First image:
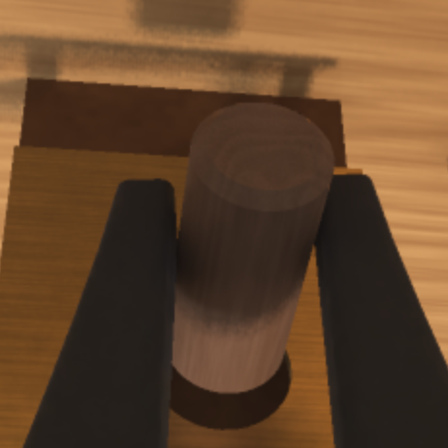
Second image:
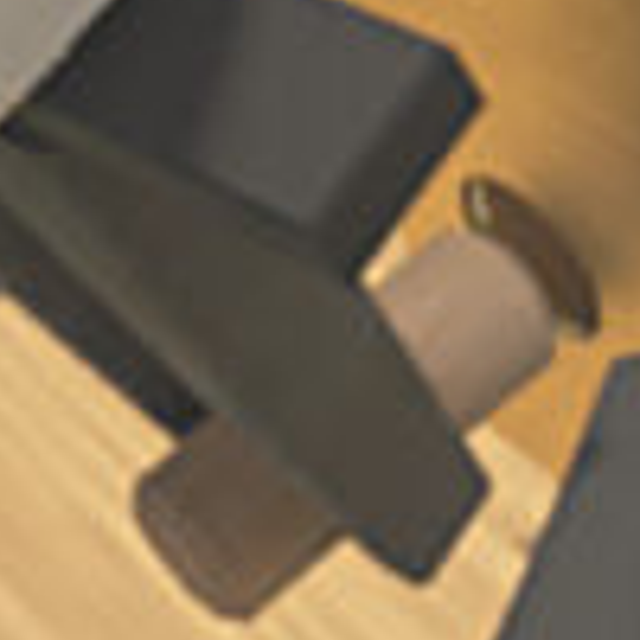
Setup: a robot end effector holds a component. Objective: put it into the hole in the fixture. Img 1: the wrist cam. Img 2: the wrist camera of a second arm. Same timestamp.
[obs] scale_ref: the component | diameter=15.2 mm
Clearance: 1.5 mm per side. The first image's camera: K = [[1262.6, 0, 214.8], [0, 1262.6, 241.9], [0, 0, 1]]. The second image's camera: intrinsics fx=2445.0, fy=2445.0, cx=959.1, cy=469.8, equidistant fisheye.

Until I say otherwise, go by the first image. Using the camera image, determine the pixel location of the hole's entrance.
[221, 367]
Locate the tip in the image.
[223, 347]
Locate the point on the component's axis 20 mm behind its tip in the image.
[243, 251]
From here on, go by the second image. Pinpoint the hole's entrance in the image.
[529, 260]
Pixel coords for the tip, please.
[508, 289]
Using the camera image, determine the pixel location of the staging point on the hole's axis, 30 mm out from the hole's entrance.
[273, 472]
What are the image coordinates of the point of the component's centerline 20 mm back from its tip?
[338, 428]
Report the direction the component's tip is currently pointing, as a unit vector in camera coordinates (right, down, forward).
[0.65, -0.62, 0.45]
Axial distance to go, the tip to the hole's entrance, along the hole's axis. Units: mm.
2.9 mm
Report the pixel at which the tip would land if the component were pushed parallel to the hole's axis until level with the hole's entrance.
[532, 269]
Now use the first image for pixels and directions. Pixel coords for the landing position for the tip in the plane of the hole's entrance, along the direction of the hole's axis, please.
[220, 360]
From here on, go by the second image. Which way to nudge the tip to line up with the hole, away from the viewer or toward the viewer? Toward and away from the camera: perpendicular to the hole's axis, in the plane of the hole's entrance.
toward
